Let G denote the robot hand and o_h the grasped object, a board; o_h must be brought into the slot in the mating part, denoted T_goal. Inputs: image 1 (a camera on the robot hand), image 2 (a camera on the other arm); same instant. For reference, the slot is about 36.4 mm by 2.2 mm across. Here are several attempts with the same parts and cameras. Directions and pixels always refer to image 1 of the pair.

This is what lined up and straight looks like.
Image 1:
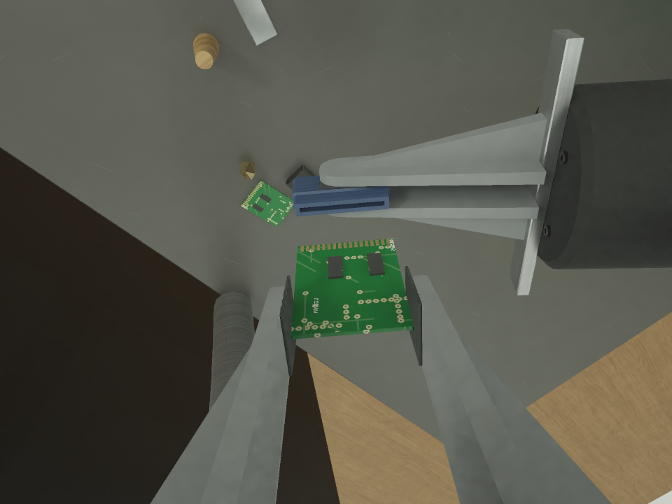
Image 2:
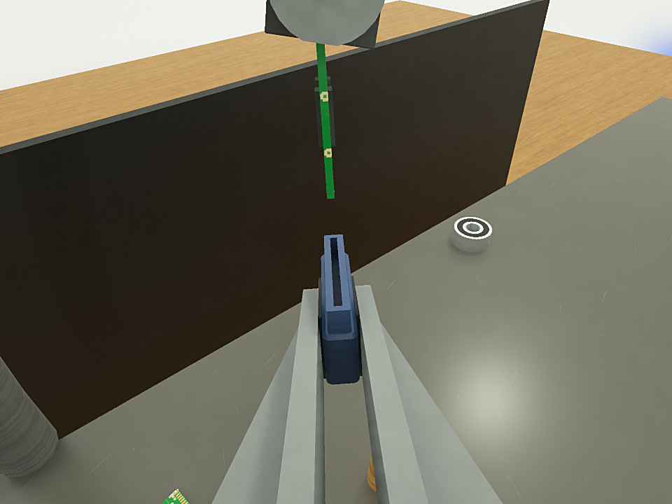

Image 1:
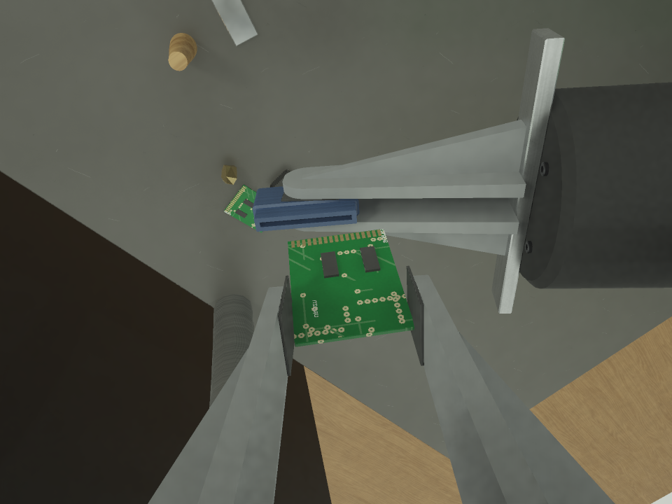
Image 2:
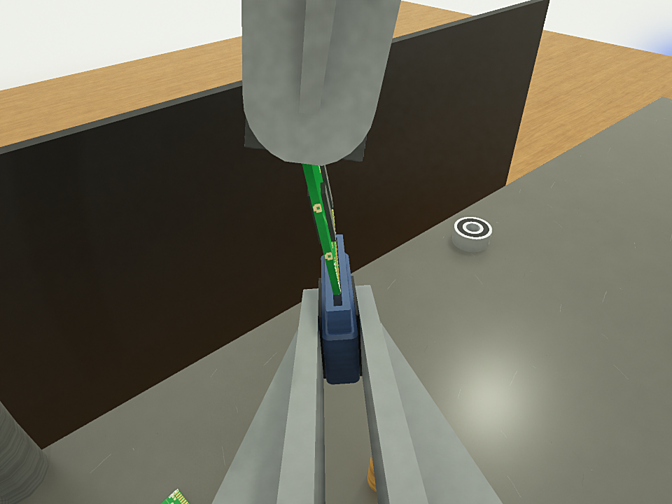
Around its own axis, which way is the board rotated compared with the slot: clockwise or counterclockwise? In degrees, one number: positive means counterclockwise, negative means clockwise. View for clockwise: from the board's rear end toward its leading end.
0
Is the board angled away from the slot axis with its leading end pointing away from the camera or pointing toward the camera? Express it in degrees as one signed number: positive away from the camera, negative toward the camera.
-7
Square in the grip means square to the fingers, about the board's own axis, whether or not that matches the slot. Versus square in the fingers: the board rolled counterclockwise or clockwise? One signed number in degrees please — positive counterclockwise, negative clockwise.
0

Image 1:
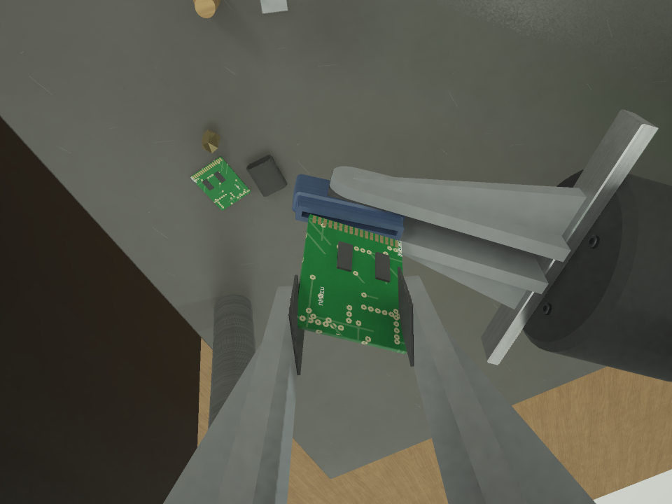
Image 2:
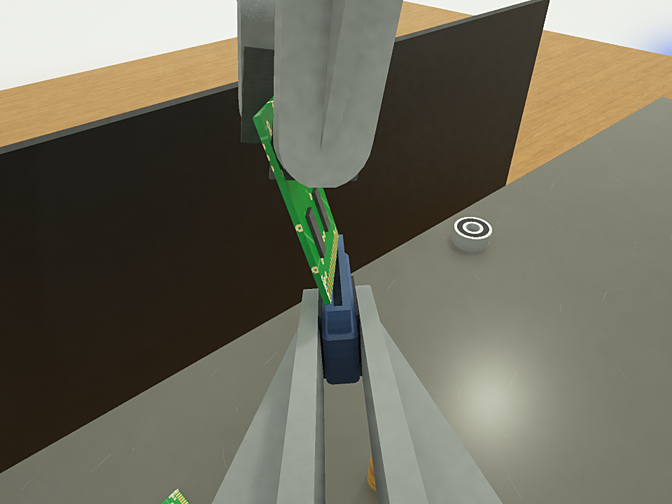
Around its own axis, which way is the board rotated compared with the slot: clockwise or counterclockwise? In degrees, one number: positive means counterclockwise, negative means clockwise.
-5
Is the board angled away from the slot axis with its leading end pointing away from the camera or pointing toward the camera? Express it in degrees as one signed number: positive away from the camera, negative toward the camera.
-12
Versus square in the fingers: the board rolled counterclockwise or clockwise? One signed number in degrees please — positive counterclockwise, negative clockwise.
-24

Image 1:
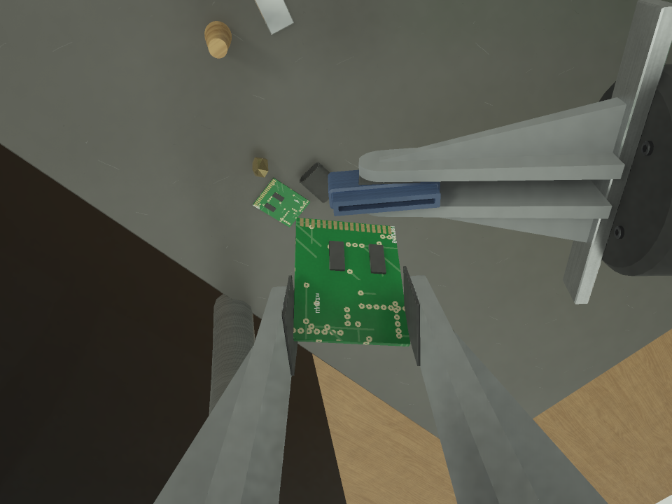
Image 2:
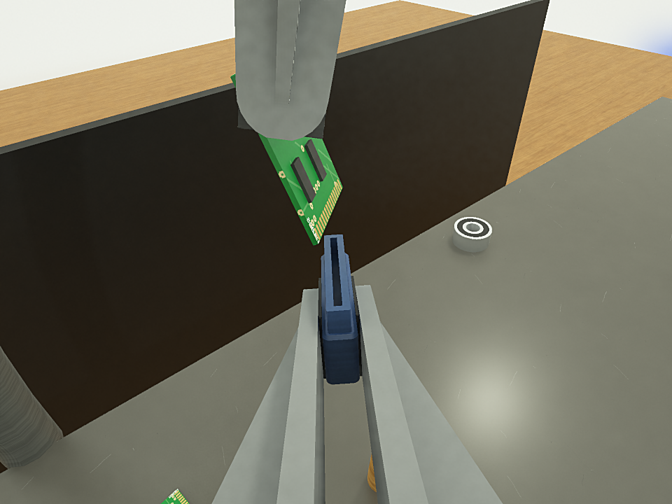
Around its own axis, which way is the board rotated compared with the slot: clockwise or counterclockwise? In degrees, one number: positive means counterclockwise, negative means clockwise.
-14
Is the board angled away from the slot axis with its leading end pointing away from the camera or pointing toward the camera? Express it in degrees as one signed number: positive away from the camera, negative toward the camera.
-19
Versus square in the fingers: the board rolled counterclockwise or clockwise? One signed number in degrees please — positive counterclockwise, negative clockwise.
-14

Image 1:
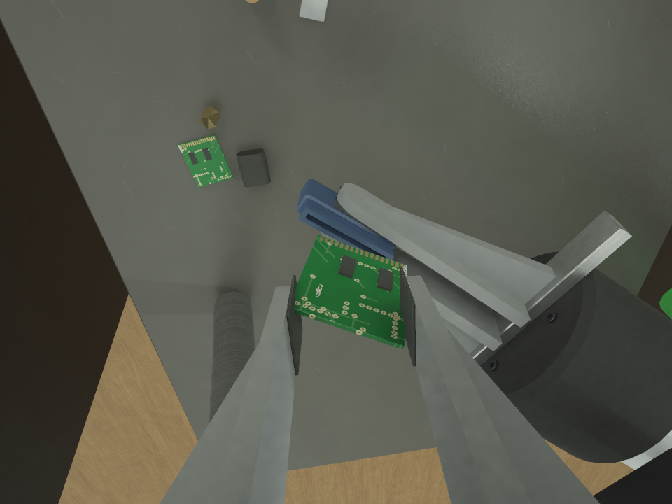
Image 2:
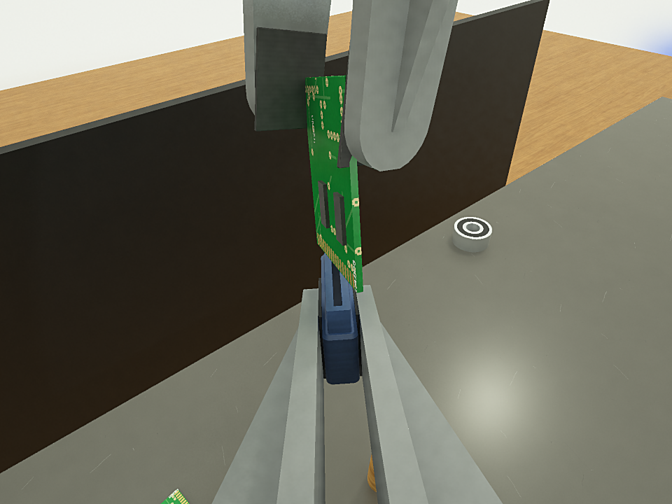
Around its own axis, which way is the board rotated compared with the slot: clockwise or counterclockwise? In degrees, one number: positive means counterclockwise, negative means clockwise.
15
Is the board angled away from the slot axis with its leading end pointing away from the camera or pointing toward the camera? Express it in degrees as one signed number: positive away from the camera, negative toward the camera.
4
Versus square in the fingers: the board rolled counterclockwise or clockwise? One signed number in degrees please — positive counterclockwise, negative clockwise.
-22
